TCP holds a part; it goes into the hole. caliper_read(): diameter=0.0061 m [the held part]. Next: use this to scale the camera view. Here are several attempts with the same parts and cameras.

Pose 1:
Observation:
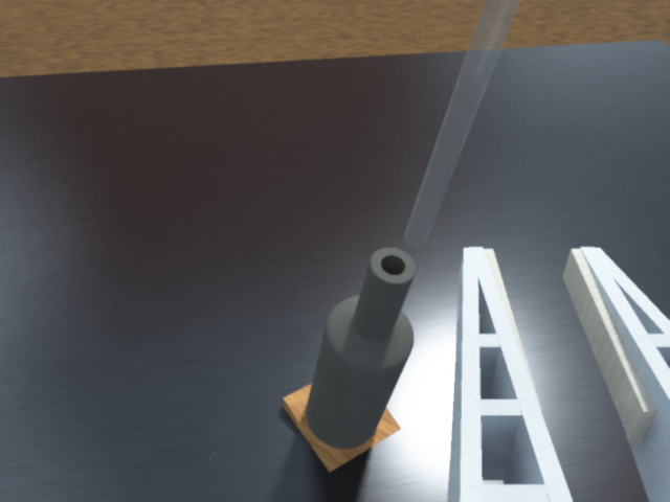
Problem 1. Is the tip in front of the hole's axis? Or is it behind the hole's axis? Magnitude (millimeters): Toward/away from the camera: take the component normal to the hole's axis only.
2.1 mm behind
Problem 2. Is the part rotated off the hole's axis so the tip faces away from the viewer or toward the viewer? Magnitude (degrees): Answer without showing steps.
0 degrees
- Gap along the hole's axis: 11.4 mm

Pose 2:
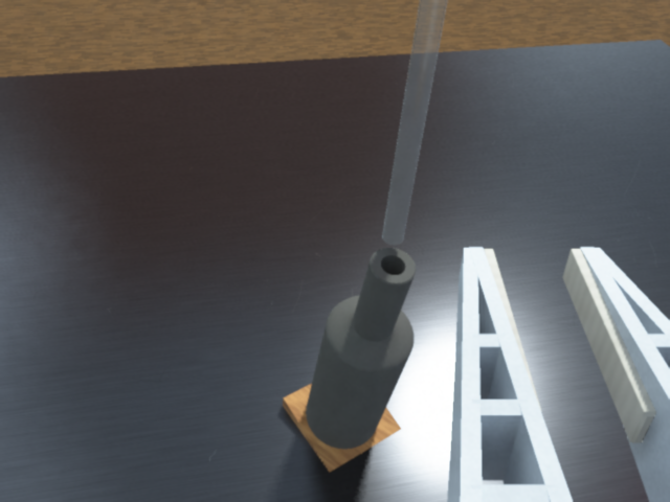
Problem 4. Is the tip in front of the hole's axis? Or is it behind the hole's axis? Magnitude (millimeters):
6.9 mm behind
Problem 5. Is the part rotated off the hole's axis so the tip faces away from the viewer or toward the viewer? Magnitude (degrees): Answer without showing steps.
9 degrees toward
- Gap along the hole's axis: 3.2 mm

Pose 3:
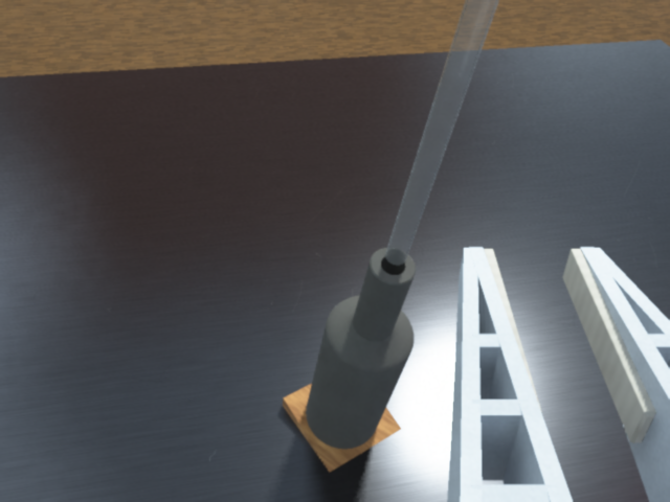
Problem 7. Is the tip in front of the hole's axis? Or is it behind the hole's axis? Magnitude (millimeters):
3.2 mm behind
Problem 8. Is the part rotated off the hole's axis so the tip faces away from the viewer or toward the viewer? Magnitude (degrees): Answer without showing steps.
0 degrees
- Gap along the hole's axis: 0.2 mm

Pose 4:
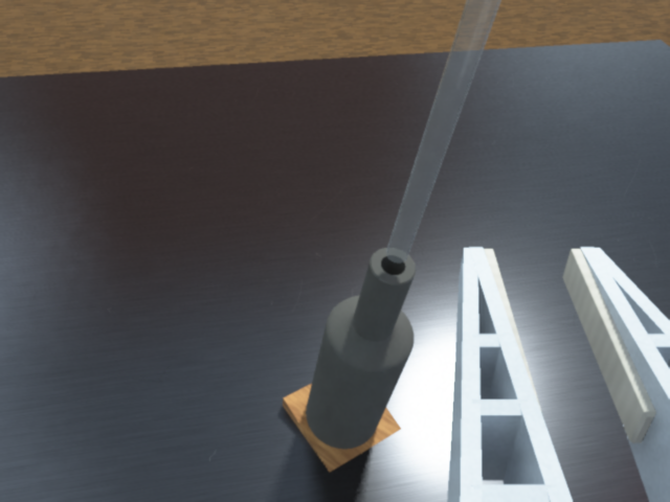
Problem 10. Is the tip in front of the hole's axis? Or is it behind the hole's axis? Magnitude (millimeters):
0.0 mm
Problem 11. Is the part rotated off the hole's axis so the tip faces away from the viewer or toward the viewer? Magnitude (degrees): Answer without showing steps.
0 degrees
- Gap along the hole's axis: 5.1 mm

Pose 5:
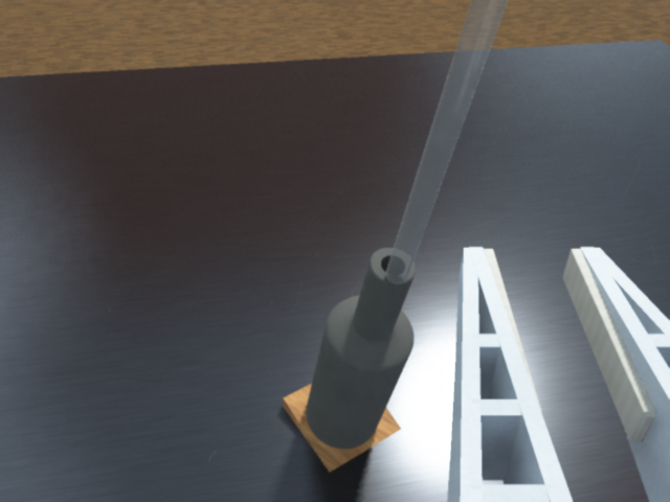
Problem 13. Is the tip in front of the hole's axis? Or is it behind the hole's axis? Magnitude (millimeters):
4.3 mm in front
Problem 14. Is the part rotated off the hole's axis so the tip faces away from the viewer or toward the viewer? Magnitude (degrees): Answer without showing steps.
1 degree away
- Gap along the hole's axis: 1.4 mm
